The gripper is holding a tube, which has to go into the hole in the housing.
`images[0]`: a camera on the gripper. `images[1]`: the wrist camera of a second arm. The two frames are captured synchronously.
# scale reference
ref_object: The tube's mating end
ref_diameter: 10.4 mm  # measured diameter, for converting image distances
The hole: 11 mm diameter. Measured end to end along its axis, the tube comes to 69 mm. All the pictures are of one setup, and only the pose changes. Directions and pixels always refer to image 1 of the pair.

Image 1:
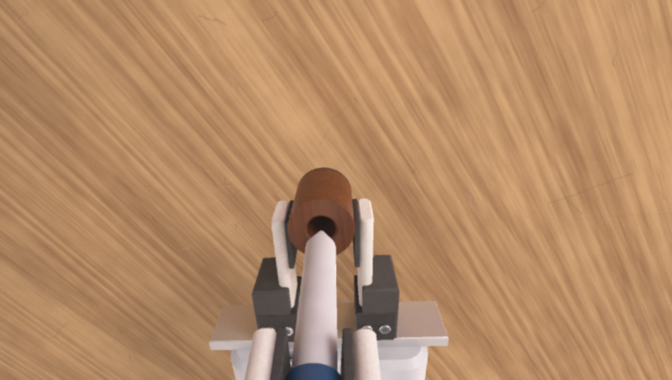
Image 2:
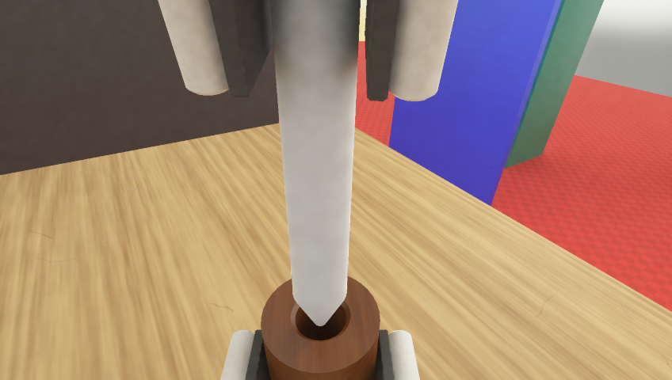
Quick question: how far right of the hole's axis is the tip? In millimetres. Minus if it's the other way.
0.2
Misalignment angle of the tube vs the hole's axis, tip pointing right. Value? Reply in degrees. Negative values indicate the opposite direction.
-1

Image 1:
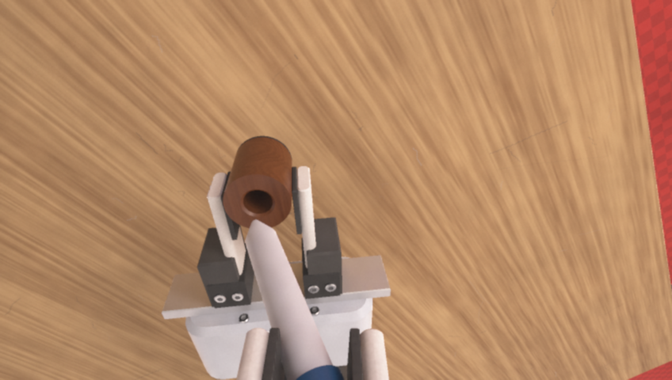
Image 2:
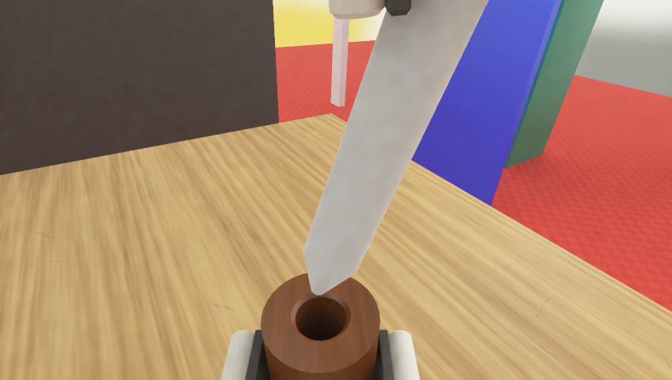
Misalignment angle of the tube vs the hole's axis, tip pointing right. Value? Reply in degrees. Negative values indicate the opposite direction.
-17

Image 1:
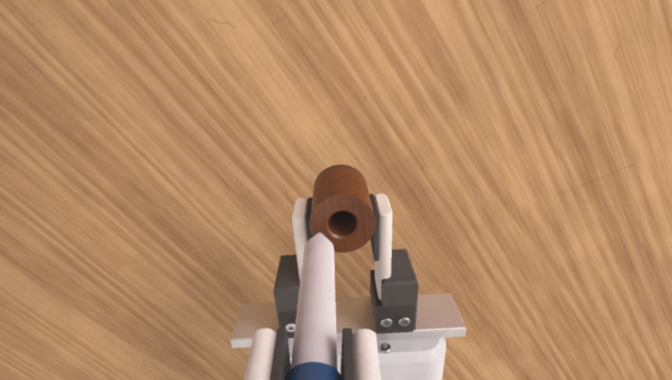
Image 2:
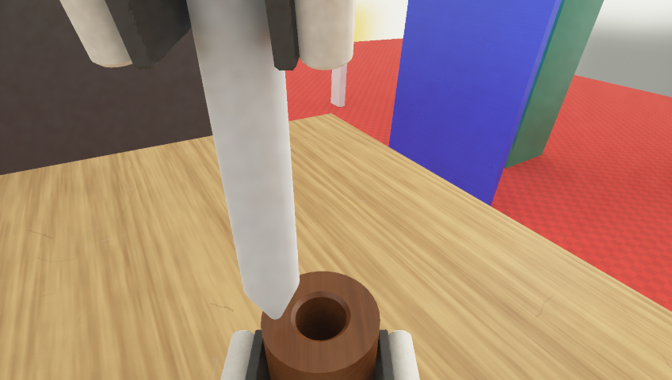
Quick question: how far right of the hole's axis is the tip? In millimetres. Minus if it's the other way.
-8.8
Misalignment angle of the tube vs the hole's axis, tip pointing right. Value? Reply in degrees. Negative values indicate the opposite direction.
0

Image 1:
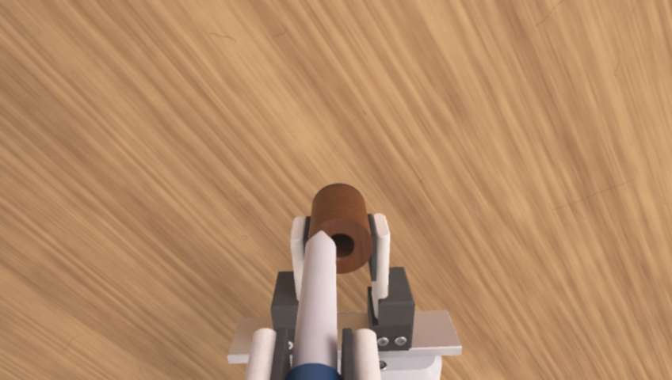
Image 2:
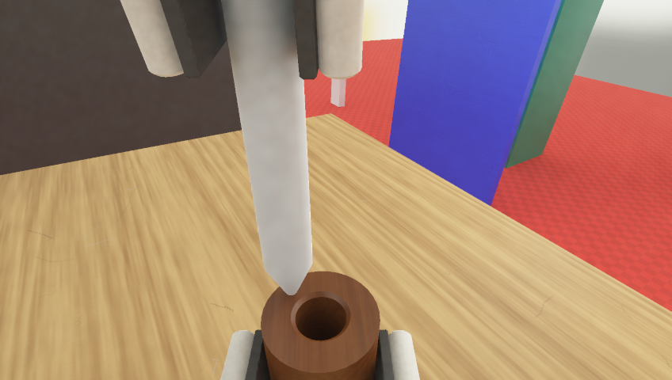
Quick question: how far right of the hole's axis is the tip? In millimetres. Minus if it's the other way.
-7.2
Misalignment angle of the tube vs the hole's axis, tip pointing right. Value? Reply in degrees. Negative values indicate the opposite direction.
0
